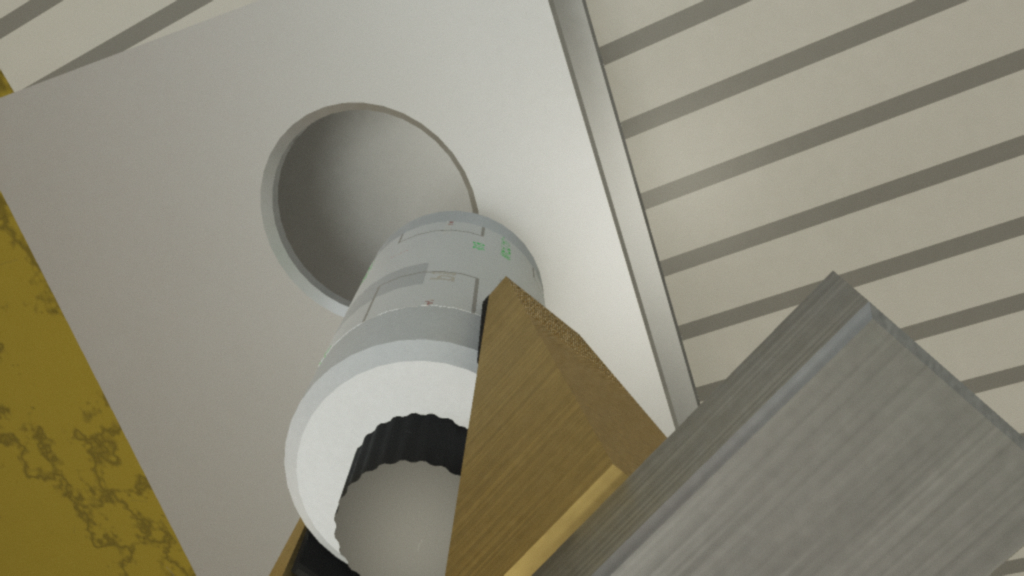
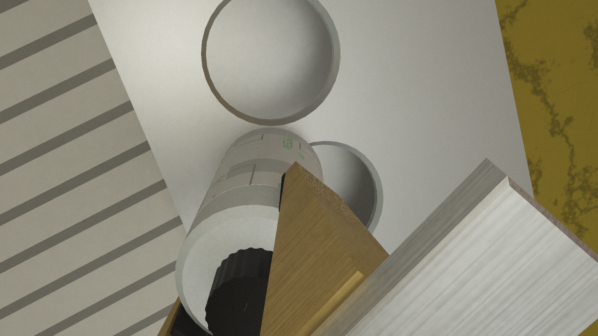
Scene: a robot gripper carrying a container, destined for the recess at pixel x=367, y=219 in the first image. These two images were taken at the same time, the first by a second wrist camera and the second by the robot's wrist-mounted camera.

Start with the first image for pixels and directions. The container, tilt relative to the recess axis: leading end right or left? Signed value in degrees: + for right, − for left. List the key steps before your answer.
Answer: Leading end at [455, 294]
50 mm back along its center line: [436, 397]
If it were straight, that would be at [363, 416]
The difference has a component of 71.4 px right
At about 6.24 px/mm, that's 71.4 / 6.24 = 11.4 mm
Its rear end leans asin(11.4 / 50) = 13° that way, so its leading end points left
Answer: -13

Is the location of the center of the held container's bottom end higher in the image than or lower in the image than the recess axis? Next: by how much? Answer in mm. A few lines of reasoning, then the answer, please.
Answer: Leading end at [455, 294], recess at [367, 219]
Gap along the axis ≈ 4.0 mm
Pushed straight in, it lands at [461, 286]
Its miss has a component of 59.9 px down in the image
Scale that way ≈ 4.53 px/mm
Offset = 59.9 / 4.53 = 13.2 mm
Answer: Lower, 13.2 mm
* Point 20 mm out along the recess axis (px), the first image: [327, 251]
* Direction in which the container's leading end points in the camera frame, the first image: [0.00, -0.31, 0.95]
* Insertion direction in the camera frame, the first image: [0.23, -0.37, 0.90]
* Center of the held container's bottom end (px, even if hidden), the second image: [271, 175]
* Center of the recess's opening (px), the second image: [322, 204]
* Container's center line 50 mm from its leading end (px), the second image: [262, 237]
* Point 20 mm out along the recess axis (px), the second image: [338, 222]
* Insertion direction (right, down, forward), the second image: [-0.23, -0.23, 0.95]
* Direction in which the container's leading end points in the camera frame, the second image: [0.00, -0.31, 0.95]
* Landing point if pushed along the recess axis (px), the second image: [269, 173]

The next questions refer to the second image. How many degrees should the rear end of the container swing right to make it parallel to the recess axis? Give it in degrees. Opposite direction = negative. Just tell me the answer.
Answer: 13

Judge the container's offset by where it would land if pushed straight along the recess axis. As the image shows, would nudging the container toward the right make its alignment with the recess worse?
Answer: No

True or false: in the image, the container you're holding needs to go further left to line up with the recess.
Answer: False

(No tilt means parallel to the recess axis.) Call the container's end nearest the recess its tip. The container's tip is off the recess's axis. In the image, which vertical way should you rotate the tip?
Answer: Down

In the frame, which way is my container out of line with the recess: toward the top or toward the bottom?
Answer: top

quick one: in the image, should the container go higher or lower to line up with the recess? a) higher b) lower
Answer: b
